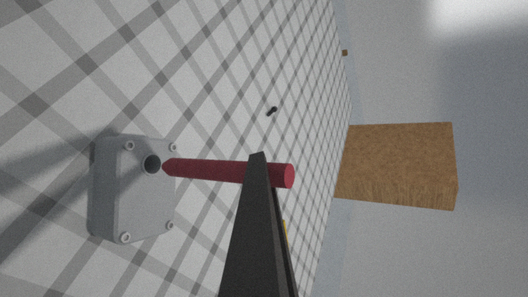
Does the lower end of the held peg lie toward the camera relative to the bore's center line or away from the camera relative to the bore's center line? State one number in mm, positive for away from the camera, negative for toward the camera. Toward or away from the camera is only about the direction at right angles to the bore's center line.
+0.7
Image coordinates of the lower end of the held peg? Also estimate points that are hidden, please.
[165, 166]
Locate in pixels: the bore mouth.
[152, 164]
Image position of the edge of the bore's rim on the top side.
[154, 154]
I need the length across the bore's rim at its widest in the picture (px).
19 px
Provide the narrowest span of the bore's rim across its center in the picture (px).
17 px
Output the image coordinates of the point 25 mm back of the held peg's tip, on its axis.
[194, 168]
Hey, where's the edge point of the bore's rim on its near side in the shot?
[144, 163]
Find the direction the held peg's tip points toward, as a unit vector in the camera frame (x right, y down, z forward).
[-0.85, -0.01, 0.52]
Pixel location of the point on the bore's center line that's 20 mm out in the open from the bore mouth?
[174, 165]
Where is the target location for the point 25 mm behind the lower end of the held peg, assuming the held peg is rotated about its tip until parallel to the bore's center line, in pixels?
[194, 168]
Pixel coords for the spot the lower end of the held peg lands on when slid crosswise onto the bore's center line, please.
[164, 165]
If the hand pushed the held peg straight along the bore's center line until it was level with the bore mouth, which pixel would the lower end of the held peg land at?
[153, 165]
